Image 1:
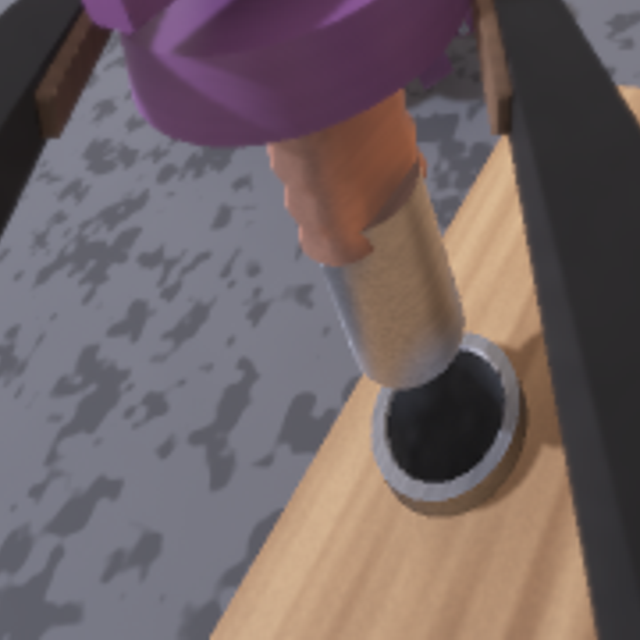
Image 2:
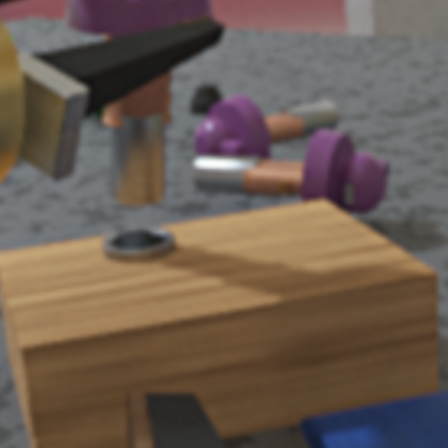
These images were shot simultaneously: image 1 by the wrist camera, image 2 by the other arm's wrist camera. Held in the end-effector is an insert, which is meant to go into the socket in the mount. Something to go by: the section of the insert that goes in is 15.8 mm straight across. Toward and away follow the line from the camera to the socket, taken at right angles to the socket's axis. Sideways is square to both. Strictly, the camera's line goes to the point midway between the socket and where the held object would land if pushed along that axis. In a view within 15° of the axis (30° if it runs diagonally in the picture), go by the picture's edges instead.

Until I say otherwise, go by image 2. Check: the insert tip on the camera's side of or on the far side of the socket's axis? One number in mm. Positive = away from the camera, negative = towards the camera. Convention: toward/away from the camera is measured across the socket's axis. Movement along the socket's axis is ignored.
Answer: 1.2

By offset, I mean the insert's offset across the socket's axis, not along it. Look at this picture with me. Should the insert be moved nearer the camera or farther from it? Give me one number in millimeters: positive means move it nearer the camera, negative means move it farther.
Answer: +1.2 mm

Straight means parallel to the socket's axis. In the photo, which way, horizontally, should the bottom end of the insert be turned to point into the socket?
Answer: Right

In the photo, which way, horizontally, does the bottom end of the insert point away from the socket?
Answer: Left

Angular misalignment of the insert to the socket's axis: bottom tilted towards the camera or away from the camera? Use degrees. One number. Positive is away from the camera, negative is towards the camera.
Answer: 5

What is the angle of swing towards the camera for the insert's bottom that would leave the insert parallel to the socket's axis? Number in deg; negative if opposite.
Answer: 5
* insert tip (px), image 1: (409,332)
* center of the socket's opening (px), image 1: (443,409)
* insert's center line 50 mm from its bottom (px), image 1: (306,24)
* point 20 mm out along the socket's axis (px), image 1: (390,306)
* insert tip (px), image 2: (137,196)
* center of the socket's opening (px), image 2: (138,239)
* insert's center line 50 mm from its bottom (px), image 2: (138,25)
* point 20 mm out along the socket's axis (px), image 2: (131,174)
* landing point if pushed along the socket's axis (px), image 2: (141,237)
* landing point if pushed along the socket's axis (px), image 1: (443,396)
